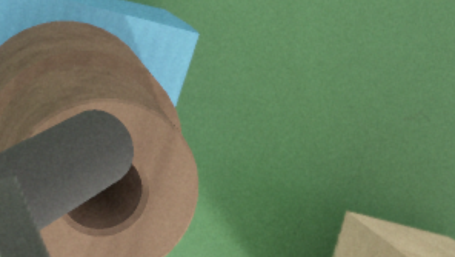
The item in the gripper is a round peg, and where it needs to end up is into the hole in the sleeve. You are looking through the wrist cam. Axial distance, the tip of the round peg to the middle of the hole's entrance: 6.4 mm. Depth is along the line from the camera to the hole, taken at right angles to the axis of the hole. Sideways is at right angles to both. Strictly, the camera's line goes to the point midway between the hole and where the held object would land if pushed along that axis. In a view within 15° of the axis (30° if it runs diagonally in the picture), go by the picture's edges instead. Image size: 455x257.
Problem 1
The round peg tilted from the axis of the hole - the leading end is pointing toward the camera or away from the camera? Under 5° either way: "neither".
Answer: Away

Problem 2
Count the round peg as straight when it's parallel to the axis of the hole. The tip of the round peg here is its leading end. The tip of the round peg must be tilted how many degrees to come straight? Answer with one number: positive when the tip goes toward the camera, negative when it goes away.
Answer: +19.3°

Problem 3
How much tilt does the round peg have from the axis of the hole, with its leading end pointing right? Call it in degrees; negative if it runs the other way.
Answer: 28.2

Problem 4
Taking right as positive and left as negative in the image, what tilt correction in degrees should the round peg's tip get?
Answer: -28.2°

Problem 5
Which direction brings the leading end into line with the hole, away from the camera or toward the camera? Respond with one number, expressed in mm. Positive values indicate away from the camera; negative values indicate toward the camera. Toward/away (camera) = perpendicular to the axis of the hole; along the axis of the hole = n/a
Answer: 8

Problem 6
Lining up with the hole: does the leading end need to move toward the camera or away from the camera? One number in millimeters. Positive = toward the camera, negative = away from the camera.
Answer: -8
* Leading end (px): [97, 147]
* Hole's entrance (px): [102, 192]
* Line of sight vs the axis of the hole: 22.9°
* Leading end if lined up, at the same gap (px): [110, 210]
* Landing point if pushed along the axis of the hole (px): [89, 131]
